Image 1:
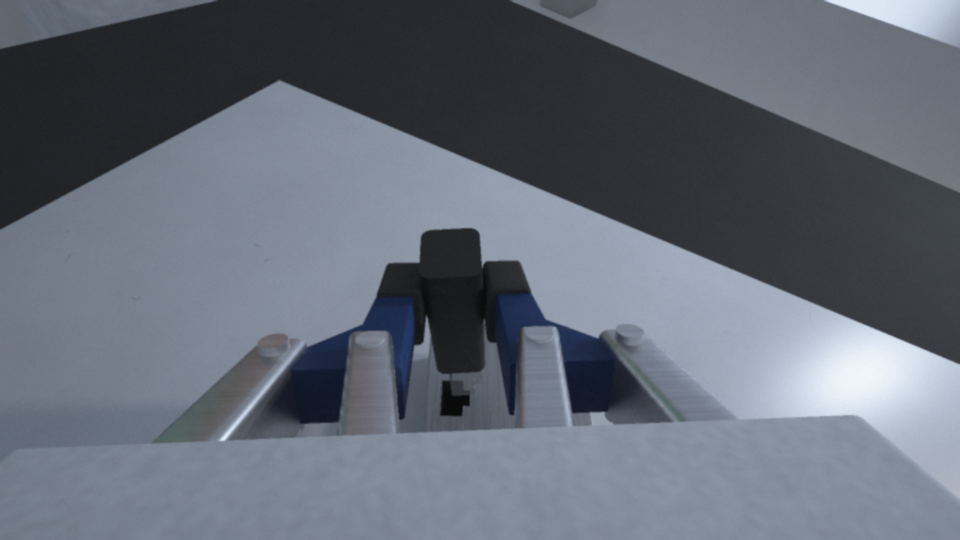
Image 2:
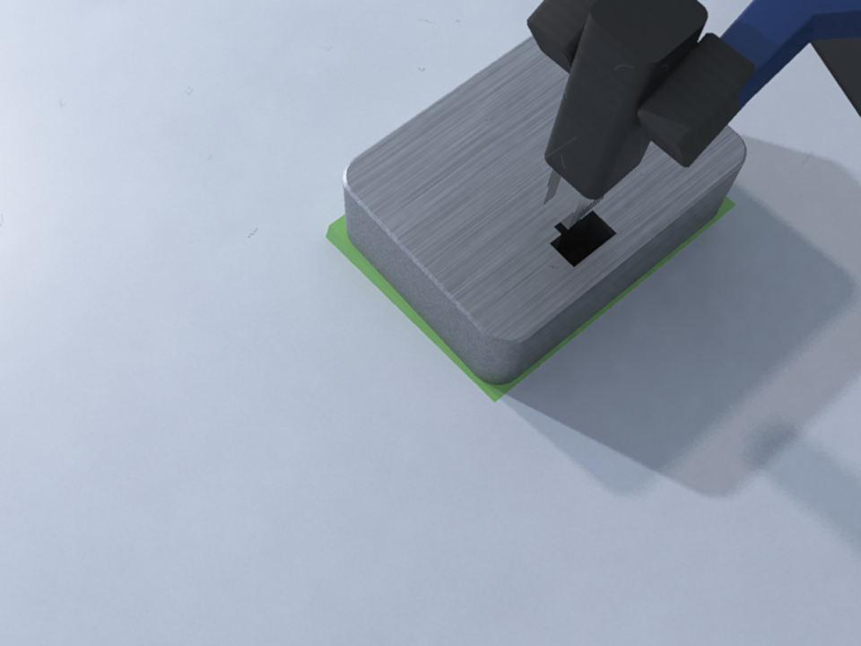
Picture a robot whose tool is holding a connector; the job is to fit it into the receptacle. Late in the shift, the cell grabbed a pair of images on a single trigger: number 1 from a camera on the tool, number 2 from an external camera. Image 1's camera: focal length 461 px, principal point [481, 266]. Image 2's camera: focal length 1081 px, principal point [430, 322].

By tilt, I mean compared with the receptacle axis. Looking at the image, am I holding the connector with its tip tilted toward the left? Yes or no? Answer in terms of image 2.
Yes
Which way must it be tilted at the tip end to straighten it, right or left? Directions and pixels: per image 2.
right
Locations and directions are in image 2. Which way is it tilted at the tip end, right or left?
left
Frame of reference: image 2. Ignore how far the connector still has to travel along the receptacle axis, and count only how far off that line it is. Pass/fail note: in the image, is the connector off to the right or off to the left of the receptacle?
Off to the left
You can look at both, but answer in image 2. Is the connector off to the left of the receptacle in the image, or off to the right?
It's off to the left.
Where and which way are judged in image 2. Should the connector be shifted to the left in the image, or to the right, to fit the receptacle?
It should be shifted to the right.
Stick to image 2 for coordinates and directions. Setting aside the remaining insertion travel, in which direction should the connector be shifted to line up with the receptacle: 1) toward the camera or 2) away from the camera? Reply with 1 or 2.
1
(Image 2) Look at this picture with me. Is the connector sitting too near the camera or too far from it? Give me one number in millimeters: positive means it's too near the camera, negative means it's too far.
-0.7 mm
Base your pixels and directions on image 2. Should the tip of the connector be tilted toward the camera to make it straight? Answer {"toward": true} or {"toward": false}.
{"toward": true}
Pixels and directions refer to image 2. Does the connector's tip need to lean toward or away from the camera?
It needs to lean toward the camera.
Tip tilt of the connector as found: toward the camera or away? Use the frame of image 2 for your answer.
As found, the tip is tilted 2° away from the camera.
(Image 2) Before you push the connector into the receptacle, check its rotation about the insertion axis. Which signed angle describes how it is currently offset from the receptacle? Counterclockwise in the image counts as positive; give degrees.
+3°
